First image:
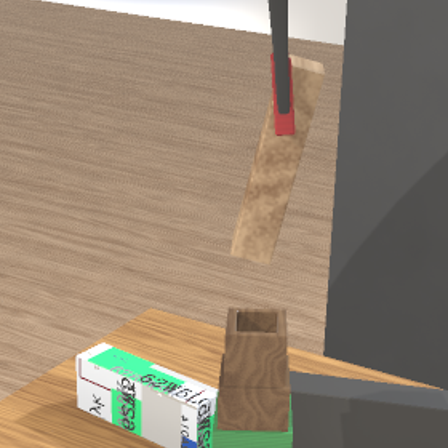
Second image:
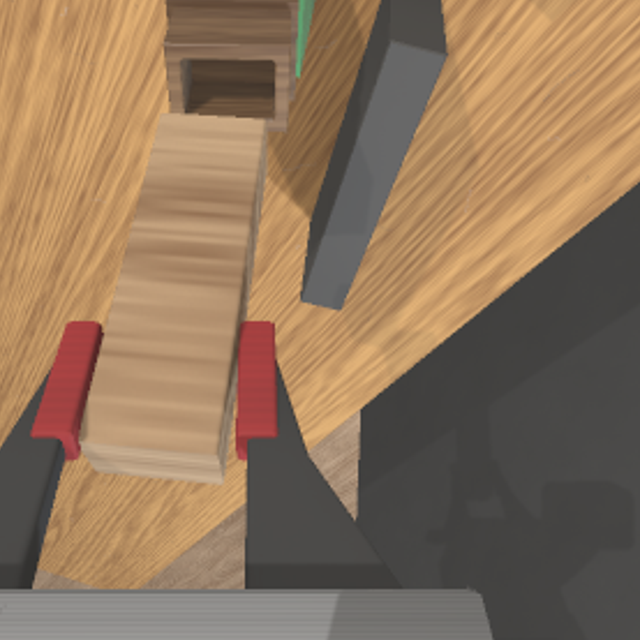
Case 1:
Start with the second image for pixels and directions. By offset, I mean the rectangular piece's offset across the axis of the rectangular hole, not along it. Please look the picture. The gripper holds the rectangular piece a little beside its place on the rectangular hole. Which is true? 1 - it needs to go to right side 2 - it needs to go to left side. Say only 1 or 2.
1
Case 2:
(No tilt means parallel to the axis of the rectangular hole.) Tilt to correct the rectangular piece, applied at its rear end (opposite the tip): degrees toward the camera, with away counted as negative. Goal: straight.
13°
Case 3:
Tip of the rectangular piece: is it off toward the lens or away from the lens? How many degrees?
Toward the lens, 13°
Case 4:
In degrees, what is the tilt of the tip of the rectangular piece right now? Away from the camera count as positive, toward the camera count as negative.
-13°
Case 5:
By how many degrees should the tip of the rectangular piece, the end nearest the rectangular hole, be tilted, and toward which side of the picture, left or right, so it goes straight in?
2° to the left
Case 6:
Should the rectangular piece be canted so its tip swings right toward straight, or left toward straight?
Left
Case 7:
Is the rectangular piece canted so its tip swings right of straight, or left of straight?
Right
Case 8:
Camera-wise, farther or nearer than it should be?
Nearer
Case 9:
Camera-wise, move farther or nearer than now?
Farther
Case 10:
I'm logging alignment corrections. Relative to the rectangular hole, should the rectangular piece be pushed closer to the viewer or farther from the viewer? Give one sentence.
It should be pushed farther from the viewer.
